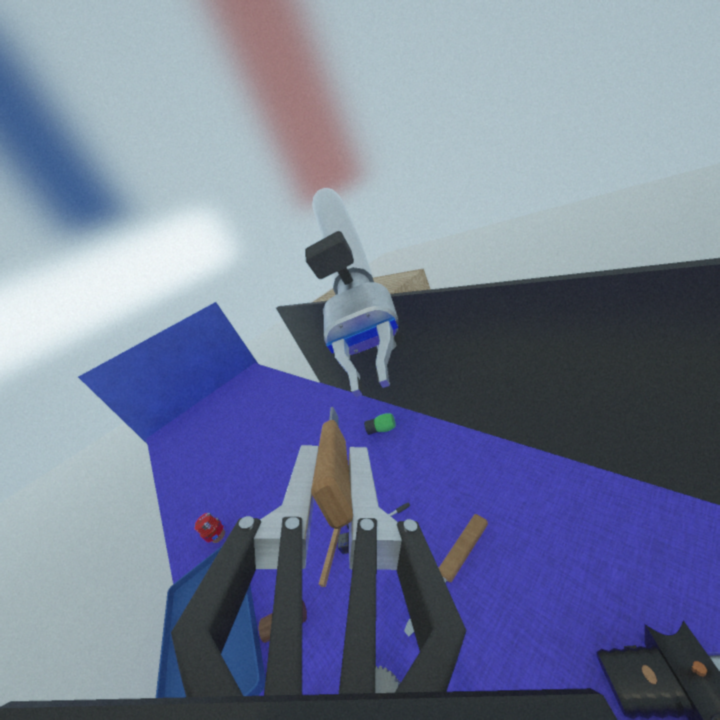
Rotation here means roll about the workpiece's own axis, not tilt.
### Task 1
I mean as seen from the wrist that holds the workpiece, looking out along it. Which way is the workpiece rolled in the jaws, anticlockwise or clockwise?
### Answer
anticlockwise
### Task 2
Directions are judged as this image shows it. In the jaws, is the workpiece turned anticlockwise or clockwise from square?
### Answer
anticlockwise
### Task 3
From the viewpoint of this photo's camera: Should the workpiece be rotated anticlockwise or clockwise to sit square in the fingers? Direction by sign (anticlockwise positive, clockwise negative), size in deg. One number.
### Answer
-31
